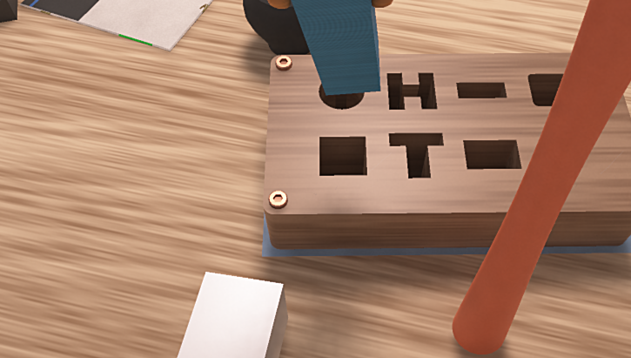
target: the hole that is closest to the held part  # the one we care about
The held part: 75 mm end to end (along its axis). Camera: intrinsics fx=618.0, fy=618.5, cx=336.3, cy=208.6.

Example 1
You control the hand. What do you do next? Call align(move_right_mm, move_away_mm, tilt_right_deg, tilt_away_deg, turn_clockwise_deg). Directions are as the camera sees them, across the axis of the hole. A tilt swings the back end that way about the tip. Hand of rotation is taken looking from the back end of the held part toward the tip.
align(-2.6, -1.9, 6, 20, 0)
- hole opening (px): [342, 155]
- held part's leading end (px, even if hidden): [352, 68]
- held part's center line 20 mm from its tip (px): [346, 40]
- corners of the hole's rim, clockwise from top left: [319, 136], [365, 136], [367, 175], [319, 175]
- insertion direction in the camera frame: [0.00, 0.50, 0.87]
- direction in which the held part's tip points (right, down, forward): [0.11, 0.18, 0.98]
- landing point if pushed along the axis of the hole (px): [349, 151]
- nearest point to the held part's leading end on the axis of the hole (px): [344, 73]
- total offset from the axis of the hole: 3 mm
